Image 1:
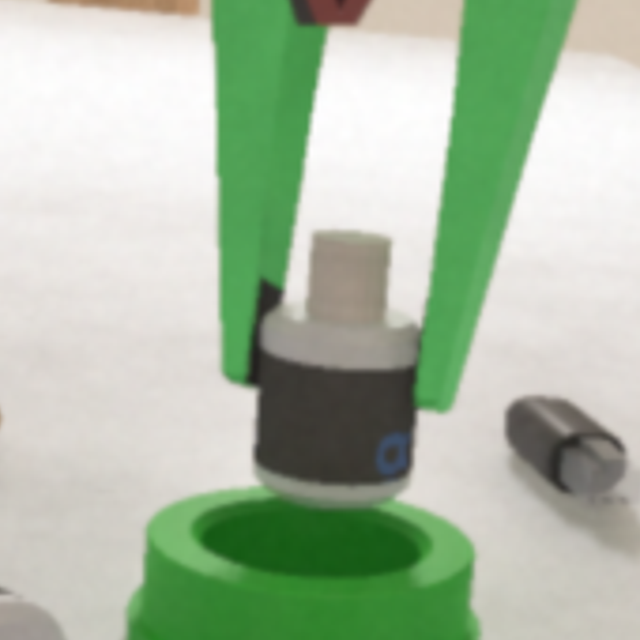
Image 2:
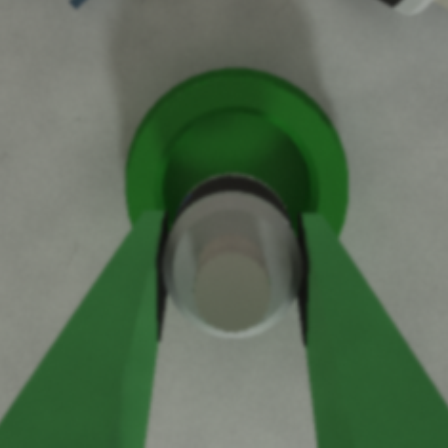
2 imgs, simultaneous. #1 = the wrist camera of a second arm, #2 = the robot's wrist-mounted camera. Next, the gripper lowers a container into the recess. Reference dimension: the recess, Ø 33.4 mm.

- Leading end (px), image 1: (330, 487)
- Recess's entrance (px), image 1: (312, 535)
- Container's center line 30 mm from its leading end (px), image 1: (346, 297)
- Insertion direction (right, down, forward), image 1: [-0.09, 0.98, 0.20]
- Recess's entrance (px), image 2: (236, 189)
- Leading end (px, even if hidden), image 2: (232, 230)
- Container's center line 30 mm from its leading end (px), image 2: (232, 274)
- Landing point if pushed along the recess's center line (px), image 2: (232, 224)
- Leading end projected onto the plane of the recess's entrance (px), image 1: (327, 520)

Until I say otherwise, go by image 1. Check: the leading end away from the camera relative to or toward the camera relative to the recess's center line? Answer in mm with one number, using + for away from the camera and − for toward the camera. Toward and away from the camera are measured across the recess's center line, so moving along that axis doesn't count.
7

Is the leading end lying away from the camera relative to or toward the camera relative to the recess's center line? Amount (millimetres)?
Away, 7 mm

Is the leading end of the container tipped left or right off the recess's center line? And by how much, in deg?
0°

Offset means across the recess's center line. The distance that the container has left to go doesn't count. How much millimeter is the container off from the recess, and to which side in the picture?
2 mm to the right

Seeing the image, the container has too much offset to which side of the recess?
The right
